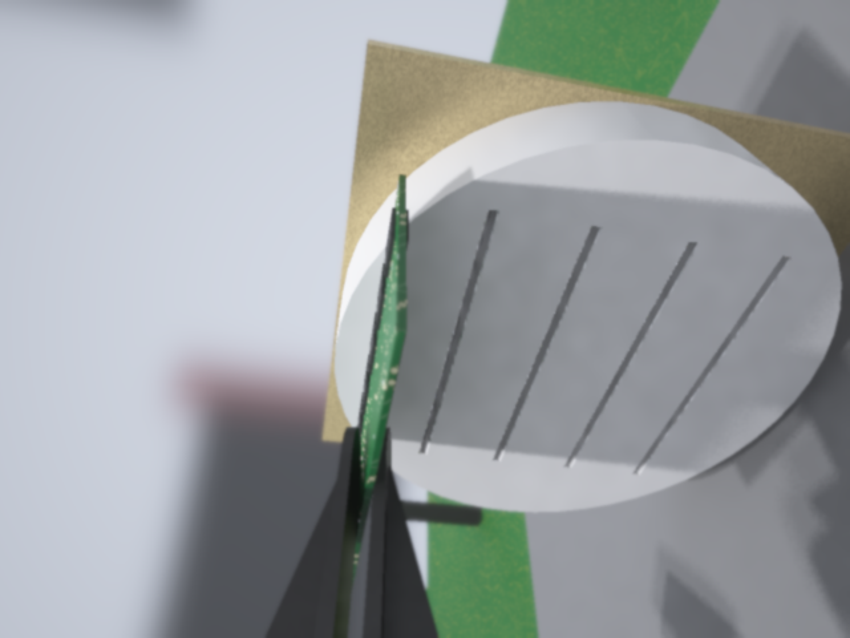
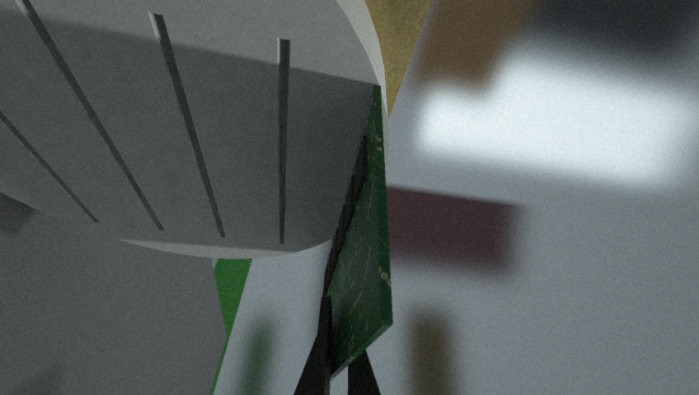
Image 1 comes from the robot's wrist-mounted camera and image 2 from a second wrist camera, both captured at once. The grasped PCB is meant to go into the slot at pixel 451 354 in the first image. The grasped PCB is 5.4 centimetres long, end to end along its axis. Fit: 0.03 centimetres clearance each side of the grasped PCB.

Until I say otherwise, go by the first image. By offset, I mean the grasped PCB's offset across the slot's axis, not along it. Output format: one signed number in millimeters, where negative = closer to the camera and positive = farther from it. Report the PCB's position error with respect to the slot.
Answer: -9.7
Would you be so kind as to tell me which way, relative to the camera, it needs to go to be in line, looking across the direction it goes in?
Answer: Away from the camera
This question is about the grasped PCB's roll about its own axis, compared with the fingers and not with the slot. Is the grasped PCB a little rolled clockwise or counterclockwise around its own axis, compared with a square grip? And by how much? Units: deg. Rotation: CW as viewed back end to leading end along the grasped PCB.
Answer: clockwise, 10 degrees
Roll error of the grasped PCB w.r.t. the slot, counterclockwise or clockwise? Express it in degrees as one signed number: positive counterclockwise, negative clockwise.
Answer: 0
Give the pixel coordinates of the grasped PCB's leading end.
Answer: (376, 329)
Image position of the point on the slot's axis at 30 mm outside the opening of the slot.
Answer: (459, 439)
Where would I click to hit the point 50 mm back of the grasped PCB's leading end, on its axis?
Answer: (366, 490)
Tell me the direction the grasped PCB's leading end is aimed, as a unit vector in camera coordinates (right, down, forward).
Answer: [-0.03, -0.63, 0.78]
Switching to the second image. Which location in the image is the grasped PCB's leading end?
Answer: (345, 198)
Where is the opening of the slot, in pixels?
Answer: (282, 178)
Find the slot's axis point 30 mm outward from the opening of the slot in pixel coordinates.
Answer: (263, 263)
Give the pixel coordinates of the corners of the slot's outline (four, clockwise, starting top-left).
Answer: (278, 47), (288, 49), (284, 242), (279, 241)
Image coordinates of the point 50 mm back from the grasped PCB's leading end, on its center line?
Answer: (337, 357)
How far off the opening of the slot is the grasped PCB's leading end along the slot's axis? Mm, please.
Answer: 0.1 mm
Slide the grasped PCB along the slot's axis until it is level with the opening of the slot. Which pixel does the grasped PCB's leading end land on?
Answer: (345, 198)
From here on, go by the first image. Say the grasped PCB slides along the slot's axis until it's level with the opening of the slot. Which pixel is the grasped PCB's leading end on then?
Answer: (376, 328)
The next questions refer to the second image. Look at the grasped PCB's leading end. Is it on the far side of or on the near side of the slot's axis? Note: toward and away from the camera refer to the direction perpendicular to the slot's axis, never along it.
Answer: far side
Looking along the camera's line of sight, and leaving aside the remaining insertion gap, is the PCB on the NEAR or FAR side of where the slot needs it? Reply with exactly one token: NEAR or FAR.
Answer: FAR
